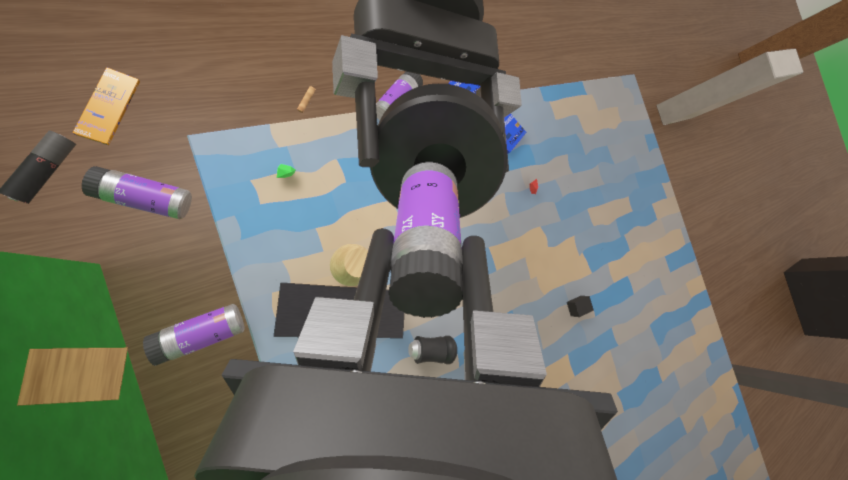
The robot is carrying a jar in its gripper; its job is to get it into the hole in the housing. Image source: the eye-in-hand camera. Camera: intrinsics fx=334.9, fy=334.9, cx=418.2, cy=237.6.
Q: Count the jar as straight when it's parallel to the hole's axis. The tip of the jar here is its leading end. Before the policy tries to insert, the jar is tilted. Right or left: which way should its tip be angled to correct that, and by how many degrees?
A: Right, 2 degrees

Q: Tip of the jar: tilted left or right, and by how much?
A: Left by 2°

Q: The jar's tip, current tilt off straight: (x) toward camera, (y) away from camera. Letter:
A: x

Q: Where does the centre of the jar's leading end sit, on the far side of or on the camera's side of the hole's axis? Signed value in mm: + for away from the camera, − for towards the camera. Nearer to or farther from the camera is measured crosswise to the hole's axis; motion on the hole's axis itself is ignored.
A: +0.2

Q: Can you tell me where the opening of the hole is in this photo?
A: (439, 168)

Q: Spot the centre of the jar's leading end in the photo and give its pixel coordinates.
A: (429, 185)

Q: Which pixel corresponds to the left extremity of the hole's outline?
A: (413, 166)

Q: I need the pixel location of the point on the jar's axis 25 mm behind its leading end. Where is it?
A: (428, 211)

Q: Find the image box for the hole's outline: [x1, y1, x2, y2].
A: [413, 143, 466, 190]

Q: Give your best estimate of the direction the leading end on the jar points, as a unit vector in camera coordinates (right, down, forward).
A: [0.04, -0.68, 0.73]

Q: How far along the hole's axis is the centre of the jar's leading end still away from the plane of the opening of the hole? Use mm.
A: 20.8 mm

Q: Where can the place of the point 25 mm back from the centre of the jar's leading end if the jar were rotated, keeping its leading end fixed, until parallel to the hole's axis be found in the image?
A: (427, 209)

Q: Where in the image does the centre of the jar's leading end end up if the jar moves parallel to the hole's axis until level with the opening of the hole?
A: (430, 168)

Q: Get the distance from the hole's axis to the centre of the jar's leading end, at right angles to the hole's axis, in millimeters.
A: 5.7
